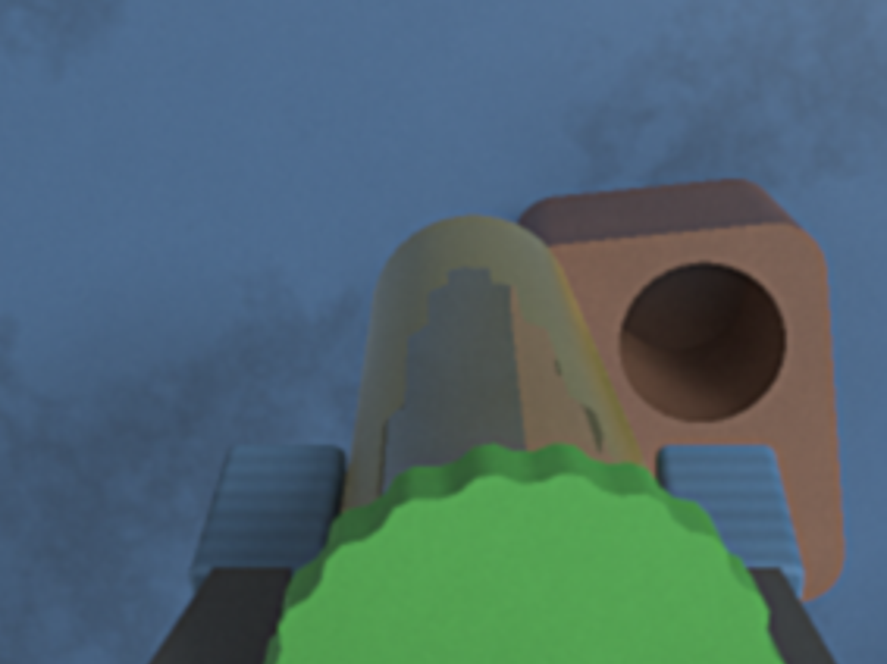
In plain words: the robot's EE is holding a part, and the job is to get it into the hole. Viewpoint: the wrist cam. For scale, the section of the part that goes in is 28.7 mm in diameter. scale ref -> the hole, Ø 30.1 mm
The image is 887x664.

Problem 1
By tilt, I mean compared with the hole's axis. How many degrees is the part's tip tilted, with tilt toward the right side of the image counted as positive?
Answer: -5°

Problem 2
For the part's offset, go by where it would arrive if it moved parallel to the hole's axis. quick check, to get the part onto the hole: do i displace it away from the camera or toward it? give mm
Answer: away from the camera, 25 mm

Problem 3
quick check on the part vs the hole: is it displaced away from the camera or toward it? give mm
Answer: toward the camera, 25 mm

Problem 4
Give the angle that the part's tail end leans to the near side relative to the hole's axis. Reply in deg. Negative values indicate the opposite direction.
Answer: -1

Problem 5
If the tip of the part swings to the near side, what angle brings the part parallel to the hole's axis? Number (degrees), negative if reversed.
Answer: -1
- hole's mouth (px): (702, 343)
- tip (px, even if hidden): (471, 310)
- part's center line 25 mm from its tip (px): (479, 367)
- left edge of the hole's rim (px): (619, 358)
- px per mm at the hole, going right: 5.6
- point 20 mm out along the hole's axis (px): (719, 380)
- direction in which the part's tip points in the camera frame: [-0.09, -0.19, 0.98]
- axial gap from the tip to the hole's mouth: 41 mm
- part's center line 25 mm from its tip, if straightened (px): (462, 366)
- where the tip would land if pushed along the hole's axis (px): (483, 246)
